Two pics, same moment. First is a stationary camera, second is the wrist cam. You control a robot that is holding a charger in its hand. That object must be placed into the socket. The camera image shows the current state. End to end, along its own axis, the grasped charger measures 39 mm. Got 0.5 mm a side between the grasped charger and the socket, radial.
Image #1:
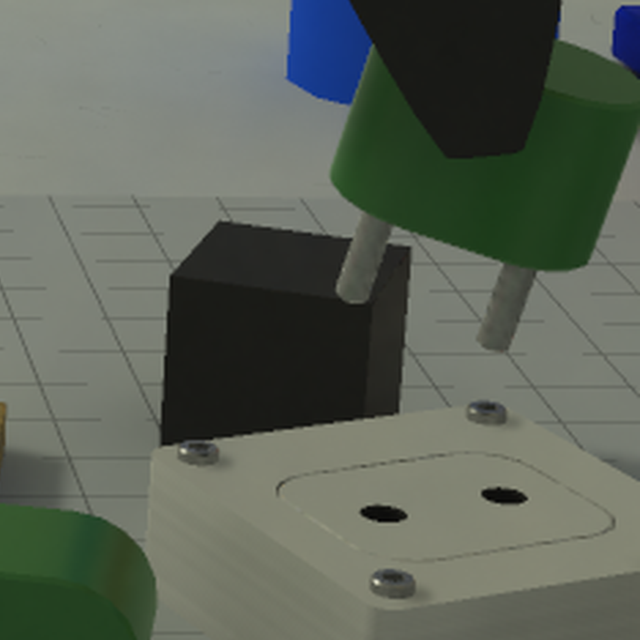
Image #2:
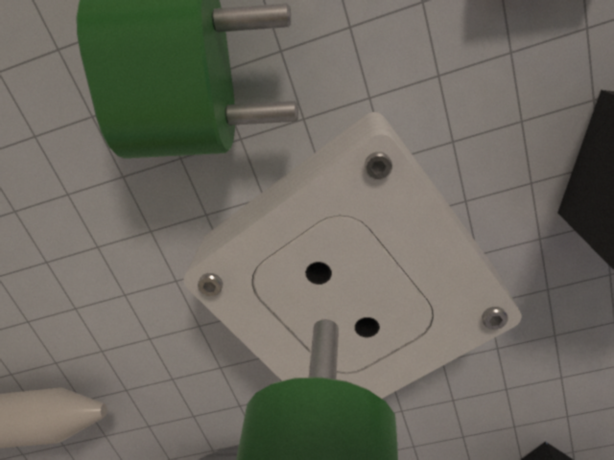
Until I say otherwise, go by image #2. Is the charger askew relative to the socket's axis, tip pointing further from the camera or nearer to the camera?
Nearer
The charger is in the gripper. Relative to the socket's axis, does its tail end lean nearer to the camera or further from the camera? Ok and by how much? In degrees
14 degrees further
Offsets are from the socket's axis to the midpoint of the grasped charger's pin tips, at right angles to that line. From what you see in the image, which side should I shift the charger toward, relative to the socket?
The right
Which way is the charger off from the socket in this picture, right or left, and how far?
Left, 4 mm
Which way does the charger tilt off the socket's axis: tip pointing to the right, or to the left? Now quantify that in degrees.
3 degrees right
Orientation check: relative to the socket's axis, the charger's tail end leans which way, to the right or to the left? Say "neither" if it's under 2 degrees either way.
Left
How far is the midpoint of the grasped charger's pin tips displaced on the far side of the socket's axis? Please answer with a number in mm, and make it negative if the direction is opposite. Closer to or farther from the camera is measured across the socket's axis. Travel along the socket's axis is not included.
-5
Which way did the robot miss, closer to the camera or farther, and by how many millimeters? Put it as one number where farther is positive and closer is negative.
-5 mm
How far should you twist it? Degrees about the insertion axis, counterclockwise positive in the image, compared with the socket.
+38
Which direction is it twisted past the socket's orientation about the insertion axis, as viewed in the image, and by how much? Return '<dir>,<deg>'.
clockwise,38
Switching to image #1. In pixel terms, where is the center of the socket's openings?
(444, 504)
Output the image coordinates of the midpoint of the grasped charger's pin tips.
(420, 322)
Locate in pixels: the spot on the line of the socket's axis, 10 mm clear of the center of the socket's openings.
(450, 434)
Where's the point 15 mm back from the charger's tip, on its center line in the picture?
(456, 219)
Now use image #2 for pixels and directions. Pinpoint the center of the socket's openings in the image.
(343, 301)
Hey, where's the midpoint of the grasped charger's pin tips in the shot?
(325, 359)
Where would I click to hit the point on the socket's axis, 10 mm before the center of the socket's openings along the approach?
(344, 326)
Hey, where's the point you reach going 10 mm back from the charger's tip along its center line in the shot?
(322, 407)
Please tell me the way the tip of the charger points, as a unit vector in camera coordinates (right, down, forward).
[0.09, -0.64, 0.77]
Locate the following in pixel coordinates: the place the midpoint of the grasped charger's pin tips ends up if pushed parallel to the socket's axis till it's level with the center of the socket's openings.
(326, 283)
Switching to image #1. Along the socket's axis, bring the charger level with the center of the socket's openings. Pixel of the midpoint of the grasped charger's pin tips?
(405, 511)
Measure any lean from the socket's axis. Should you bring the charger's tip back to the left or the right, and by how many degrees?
The right, 14°
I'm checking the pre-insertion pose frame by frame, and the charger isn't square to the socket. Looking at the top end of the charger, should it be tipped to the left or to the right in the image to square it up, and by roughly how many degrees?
To the left, about 14°
